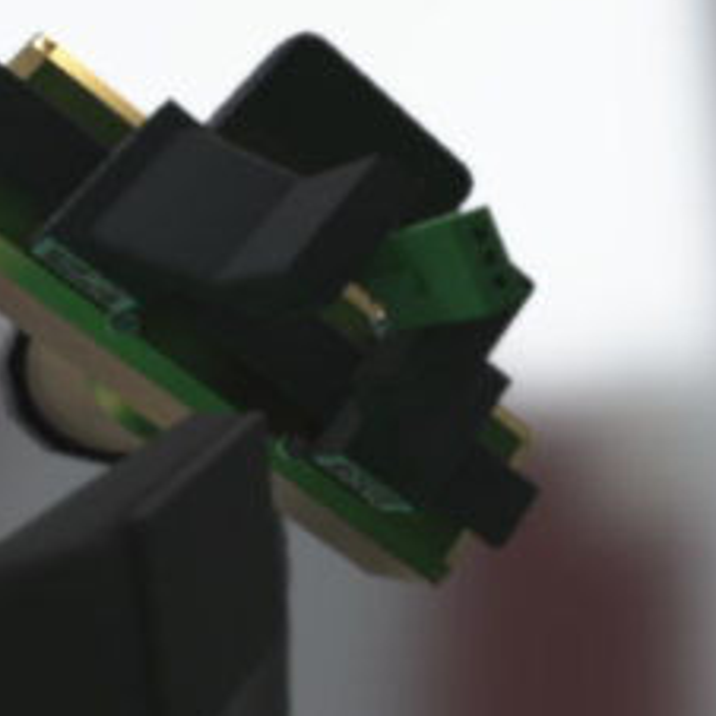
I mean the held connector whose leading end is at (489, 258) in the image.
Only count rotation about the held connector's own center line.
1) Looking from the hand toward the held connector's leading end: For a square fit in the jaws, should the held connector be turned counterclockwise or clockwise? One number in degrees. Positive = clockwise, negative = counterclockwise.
28.2

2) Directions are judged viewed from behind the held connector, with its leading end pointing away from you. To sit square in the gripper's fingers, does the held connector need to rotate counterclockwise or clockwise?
Clockwise

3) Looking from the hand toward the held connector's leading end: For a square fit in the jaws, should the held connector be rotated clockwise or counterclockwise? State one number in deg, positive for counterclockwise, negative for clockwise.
-28.2
